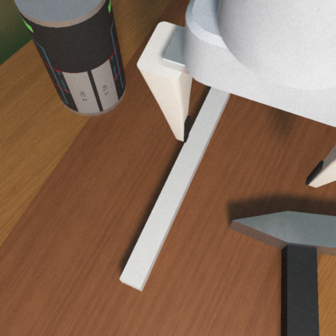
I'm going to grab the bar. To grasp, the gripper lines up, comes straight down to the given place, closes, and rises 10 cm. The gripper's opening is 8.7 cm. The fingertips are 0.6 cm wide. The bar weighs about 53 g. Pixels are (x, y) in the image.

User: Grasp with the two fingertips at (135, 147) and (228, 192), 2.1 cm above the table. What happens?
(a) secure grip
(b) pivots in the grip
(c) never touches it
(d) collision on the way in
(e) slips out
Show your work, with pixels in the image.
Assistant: Way in: clear.
Between the pads: nothing. They close 0.4 cm short of it.
Answer: c
